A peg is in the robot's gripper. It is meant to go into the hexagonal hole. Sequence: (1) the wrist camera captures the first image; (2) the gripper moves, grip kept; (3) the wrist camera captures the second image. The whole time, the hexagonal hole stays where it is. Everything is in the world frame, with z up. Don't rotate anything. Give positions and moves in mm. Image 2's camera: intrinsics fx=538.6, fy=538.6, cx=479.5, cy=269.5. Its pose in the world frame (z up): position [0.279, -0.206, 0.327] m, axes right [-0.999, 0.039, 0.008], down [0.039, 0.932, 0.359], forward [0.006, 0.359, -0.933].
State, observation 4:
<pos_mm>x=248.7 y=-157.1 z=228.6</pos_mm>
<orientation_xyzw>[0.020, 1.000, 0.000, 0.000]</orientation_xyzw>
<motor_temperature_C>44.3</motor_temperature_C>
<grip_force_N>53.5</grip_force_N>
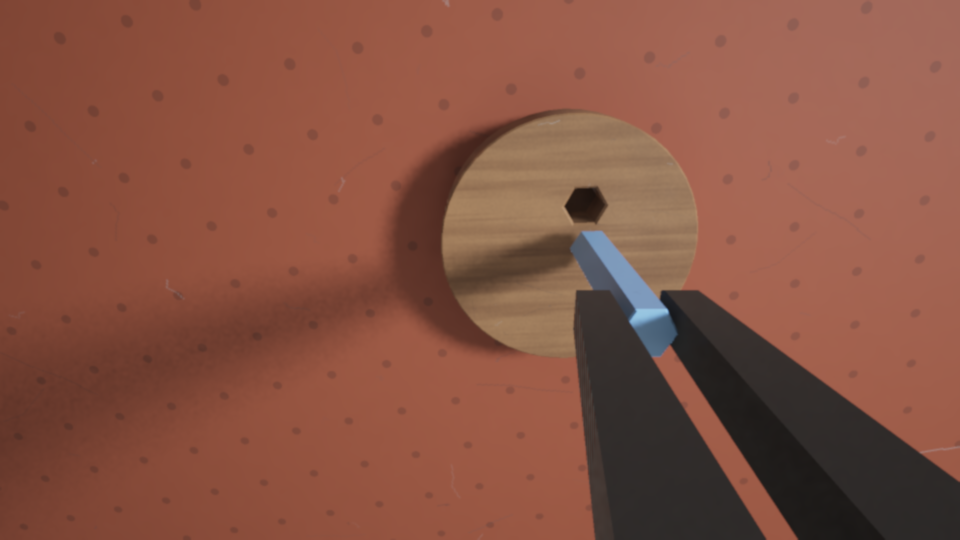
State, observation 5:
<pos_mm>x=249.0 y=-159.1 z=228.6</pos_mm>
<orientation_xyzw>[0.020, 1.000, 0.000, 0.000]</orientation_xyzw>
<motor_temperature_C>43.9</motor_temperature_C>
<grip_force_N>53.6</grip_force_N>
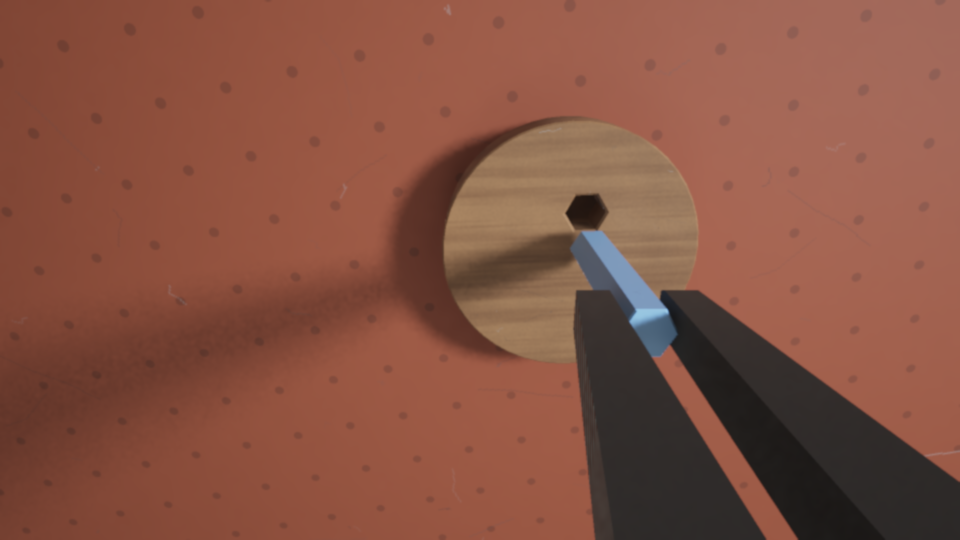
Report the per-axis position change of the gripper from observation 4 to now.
x=0.3 y=-2.0 z=0.0
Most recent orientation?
[0.020, 1.000, 0.000, 0.000]
